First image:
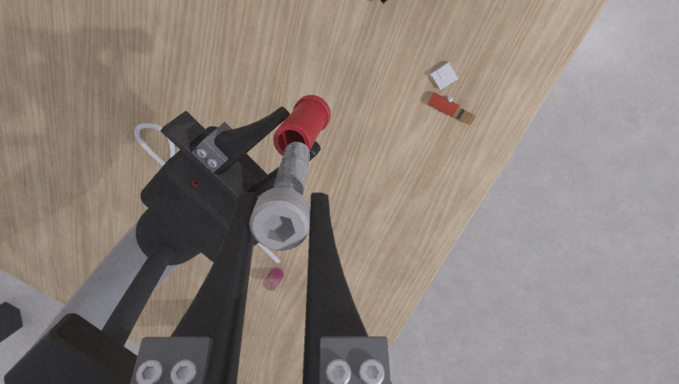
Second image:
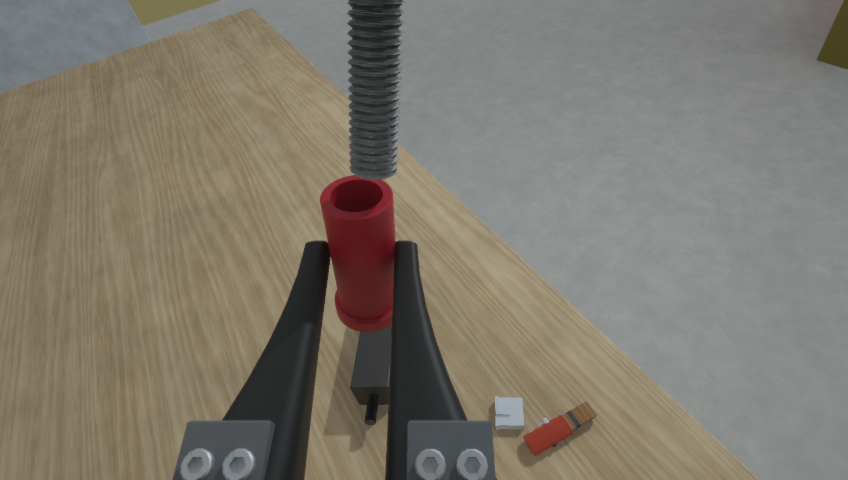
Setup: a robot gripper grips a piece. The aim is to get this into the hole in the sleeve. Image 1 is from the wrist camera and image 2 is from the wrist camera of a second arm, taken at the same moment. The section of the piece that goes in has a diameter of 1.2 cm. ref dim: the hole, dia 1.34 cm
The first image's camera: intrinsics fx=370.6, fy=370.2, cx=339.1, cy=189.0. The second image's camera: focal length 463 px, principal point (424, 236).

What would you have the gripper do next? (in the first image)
Tilt the piece's rear end 10 degrees to the left and 4 degrees toward the bottom of the picture, pivoting on its tip. Shift the piece 4.5 mm to the left and 2.2 mm toward the top of the picture. Then slide it straight in.
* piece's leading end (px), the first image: (297, 153)
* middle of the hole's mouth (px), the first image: (291, 142)
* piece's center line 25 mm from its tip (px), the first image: (291, 175)
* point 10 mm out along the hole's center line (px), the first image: (285, 151)
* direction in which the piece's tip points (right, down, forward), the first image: [-0.01, -0.45, 0.89]
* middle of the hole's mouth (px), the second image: (356, 195)
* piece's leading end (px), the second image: (373, 170)
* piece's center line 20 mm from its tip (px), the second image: (374, 88)
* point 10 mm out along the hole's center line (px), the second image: (352, 162)
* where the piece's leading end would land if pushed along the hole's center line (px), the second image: (375, 190)
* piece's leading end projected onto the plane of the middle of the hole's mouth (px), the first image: (300, 147)
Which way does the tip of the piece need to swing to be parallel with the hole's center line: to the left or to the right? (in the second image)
right
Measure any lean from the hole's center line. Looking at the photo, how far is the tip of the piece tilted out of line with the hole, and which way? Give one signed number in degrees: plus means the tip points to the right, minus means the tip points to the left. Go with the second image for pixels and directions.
-6°
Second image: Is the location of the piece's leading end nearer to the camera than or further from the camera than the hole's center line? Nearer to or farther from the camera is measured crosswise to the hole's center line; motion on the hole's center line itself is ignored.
further
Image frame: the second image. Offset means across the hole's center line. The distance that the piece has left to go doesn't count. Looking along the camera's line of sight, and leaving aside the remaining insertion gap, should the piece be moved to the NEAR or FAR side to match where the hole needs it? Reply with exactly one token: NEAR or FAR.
NEAR
